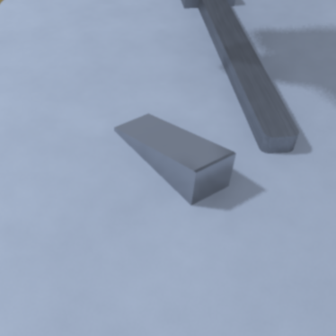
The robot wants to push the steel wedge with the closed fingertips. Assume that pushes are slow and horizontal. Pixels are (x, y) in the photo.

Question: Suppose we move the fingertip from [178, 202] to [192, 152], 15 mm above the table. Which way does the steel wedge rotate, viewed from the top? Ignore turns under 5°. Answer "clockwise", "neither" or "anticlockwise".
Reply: anticlockwise

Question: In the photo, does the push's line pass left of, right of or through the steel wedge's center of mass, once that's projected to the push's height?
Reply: Right of it

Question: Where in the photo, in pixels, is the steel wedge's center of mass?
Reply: [179, 155]

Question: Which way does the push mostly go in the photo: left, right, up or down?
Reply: up
